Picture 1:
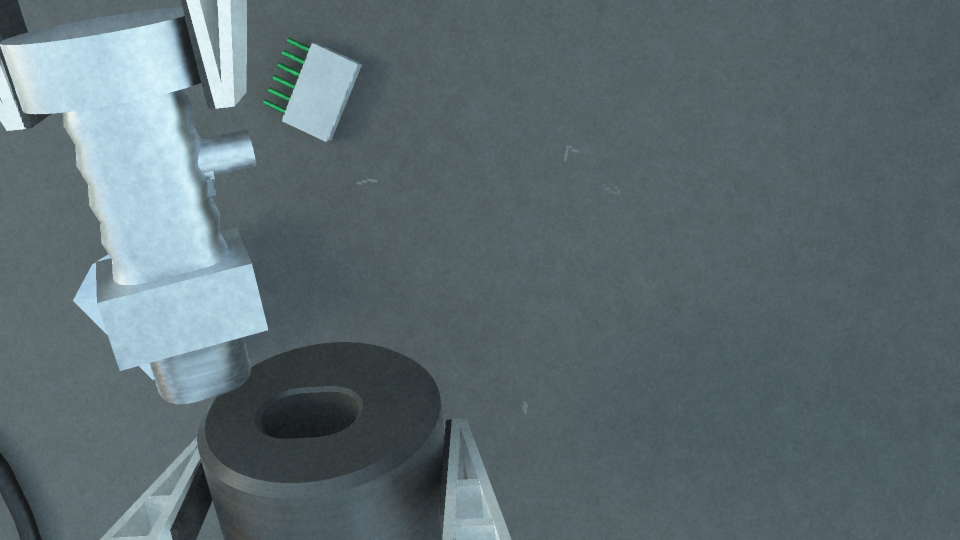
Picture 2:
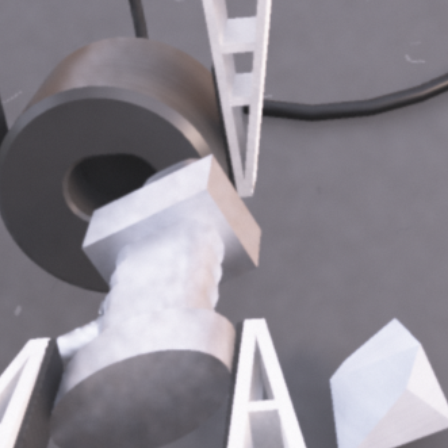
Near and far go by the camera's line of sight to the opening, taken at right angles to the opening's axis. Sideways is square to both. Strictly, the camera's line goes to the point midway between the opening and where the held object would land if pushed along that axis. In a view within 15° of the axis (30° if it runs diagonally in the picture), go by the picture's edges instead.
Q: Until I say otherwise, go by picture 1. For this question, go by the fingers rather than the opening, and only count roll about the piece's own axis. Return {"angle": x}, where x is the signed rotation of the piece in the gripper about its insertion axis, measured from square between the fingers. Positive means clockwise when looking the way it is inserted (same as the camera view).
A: {"angle": -21.8}
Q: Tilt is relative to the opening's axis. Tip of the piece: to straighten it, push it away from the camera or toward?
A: Away
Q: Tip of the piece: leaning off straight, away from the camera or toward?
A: Toward
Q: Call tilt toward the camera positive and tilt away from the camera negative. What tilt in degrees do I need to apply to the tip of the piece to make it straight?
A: -3.7°
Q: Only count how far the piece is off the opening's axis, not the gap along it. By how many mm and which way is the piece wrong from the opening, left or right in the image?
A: 18 mm left
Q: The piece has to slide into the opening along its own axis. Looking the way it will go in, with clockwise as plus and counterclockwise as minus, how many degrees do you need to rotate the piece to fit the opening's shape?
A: +21.8°
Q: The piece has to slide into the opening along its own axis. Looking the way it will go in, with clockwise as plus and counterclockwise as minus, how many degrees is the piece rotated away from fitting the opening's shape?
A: -21.8°
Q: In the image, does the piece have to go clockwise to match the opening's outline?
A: Yes.
